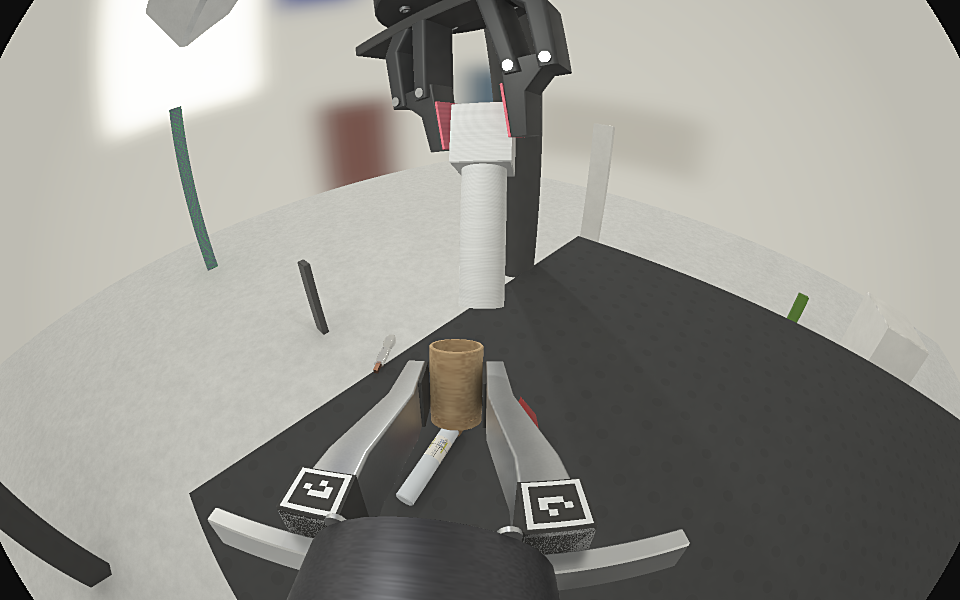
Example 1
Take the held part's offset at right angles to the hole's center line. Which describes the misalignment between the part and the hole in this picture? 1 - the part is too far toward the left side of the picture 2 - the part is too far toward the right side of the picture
2
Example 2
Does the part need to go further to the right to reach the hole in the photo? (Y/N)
N
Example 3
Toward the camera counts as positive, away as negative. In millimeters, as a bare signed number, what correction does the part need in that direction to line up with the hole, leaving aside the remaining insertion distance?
-9
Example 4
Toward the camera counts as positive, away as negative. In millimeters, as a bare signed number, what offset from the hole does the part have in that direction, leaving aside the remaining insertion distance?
9
